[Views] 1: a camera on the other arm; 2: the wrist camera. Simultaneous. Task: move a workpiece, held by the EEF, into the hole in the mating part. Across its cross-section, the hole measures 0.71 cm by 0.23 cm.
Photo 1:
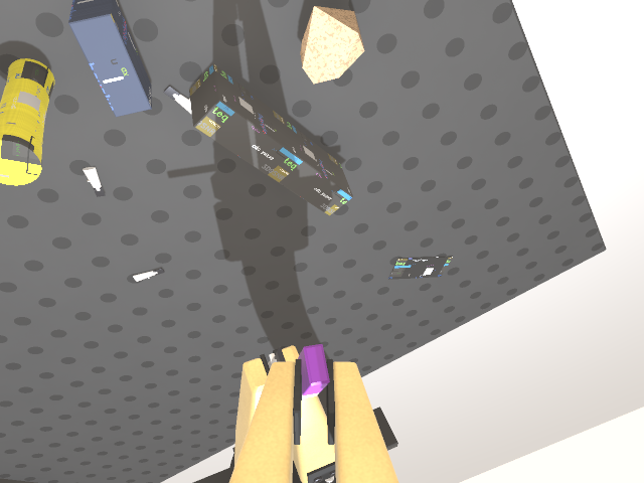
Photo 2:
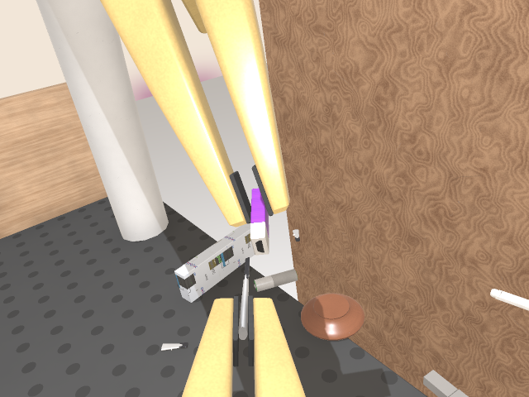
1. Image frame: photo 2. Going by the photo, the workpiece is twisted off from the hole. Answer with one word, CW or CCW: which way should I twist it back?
CCW
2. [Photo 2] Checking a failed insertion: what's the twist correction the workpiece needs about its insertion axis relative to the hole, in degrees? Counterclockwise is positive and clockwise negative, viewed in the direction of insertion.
10°
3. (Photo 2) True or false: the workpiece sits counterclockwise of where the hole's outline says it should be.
False.
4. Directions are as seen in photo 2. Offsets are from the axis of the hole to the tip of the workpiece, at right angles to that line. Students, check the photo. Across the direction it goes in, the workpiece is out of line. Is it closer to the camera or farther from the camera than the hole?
Farther
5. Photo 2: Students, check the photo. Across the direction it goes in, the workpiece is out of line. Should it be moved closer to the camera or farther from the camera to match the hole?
Closer
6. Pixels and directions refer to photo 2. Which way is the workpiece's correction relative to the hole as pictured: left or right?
Right
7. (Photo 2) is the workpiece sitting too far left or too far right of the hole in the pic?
too far left
